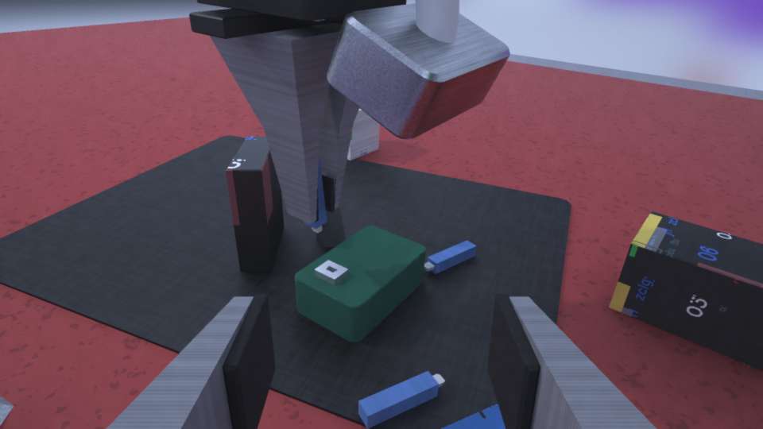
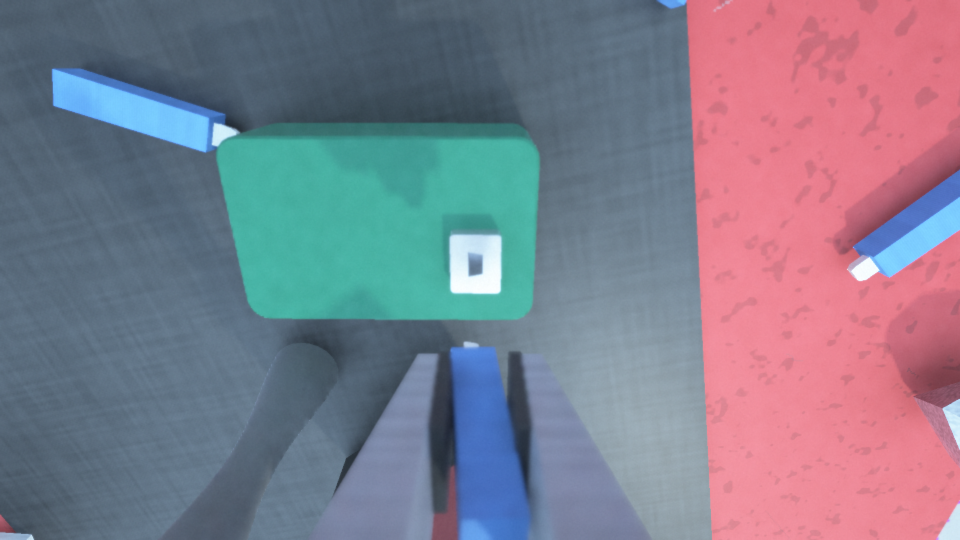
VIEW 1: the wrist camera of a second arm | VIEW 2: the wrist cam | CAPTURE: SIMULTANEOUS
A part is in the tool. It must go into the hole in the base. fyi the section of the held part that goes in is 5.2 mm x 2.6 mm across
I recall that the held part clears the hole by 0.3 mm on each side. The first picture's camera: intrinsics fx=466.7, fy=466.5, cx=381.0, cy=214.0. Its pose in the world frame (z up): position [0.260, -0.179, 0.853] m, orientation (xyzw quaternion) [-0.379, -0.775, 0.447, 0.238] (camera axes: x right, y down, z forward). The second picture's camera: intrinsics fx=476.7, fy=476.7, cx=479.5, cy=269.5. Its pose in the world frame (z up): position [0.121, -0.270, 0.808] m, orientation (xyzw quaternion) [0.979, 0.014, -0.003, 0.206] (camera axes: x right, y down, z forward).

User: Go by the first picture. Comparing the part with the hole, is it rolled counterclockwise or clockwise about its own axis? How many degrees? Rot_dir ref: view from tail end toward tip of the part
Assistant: Clockwise, 2 deg

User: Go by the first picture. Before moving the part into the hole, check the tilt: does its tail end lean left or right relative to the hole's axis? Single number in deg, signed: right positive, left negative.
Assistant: -4

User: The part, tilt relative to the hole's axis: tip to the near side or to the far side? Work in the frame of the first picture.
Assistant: Far side

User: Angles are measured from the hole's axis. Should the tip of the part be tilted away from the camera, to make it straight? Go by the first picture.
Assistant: No

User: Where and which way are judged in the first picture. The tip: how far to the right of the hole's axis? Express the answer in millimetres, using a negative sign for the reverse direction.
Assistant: -6.5

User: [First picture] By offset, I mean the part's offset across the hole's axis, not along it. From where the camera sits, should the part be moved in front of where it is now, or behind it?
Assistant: in front

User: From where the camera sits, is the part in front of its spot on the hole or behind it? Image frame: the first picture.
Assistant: behind

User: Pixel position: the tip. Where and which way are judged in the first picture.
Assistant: (316, 231)

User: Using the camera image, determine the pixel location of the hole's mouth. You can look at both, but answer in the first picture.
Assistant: (331, 269)

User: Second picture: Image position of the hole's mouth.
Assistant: (475, 264)

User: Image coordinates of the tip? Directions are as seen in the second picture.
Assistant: (470, 350)

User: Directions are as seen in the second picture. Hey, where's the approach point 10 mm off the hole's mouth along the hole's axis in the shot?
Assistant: (474, 284)

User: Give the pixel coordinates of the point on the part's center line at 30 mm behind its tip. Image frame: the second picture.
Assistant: (486, 480)

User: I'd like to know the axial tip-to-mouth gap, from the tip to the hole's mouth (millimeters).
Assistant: 18.8 mm

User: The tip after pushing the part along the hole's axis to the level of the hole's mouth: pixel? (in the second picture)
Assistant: (472, 303)

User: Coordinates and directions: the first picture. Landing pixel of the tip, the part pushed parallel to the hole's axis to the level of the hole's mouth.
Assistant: (318, 262)

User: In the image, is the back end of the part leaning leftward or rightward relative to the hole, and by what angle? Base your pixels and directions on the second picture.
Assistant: Rightward, 6°

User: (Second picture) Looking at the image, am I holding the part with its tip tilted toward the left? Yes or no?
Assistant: Yes

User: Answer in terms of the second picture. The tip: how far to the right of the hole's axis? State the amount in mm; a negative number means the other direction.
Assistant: -0.1
